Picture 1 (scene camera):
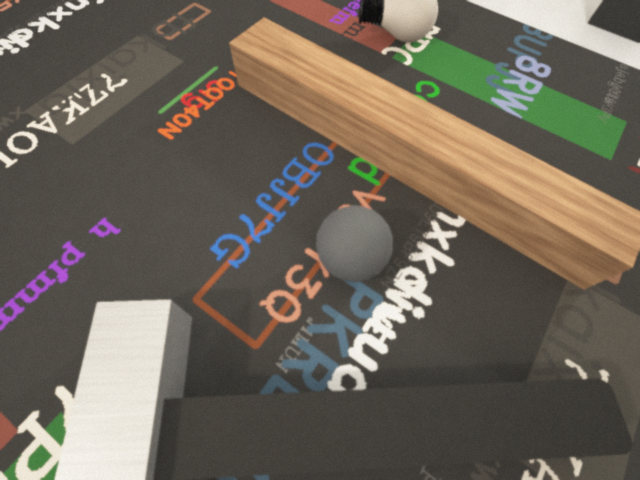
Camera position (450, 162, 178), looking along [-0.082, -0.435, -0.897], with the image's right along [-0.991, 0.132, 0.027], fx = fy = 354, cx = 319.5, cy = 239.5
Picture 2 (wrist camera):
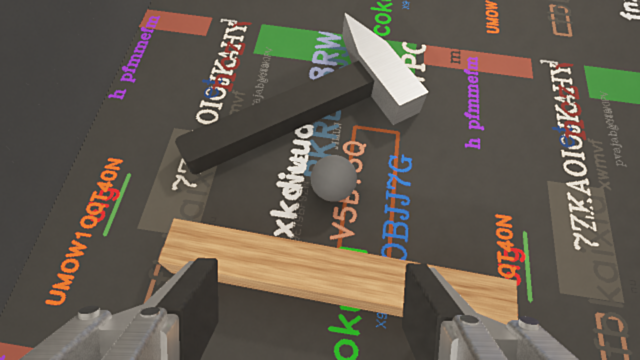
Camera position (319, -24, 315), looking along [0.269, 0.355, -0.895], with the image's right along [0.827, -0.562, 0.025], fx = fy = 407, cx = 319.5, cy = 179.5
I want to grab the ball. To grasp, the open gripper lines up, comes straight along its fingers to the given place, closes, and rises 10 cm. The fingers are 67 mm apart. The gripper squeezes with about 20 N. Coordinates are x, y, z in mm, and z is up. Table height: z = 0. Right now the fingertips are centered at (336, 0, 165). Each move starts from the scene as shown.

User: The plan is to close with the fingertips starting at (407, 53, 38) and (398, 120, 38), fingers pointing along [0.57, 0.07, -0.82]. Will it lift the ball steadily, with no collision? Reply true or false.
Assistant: false

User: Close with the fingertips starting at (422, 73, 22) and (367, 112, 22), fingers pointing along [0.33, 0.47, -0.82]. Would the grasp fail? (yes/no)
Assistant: yes

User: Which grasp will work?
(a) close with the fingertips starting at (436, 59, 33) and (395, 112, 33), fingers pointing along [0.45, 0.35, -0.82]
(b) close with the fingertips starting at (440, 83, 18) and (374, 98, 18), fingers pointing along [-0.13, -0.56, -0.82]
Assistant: (b)
